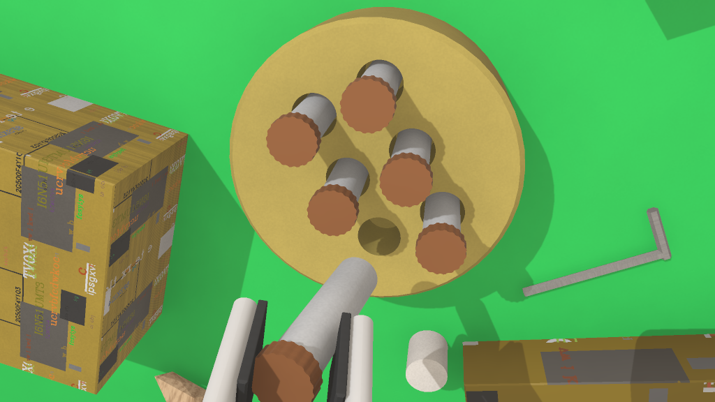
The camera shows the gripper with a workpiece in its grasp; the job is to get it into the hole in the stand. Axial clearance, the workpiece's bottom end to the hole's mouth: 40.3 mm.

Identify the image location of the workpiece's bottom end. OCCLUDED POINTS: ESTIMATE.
(358, 274)
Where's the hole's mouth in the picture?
(379, 236)
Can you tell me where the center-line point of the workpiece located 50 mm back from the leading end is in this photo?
(284, 378)
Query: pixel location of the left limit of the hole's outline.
(358, 231)
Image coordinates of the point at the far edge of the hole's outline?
(374, 254)
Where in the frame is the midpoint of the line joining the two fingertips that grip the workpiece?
(300, 336)
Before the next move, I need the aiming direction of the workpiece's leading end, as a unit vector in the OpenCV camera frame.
[0.32, -0.34, 0.89]
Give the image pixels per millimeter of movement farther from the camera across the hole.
2.4
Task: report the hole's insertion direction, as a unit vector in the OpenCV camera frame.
[0.15, -0.41, 0.90]
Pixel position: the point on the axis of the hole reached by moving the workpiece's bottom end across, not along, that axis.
(363, 298)
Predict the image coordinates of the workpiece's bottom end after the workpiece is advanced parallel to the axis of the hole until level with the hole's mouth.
(375, 216)
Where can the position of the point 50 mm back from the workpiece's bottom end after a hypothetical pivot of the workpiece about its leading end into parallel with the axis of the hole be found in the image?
(323, 396)
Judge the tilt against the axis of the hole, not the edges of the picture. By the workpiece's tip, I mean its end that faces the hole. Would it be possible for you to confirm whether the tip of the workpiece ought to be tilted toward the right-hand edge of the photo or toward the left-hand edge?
It ought to be tilted toward the left-hand edge.
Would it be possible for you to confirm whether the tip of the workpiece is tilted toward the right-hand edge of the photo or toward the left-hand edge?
It is tilted toward the right-hand edge.
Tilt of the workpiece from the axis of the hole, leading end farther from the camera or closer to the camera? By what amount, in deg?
farther, 1°
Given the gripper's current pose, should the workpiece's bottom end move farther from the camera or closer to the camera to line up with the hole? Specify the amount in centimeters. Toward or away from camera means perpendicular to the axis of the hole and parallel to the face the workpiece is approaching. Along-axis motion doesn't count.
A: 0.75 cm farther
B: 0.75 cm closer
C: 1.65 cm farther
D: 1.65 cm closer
A
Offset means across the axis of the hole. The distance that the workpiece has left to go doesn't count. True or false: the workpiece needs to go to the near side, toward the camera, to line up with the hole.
False
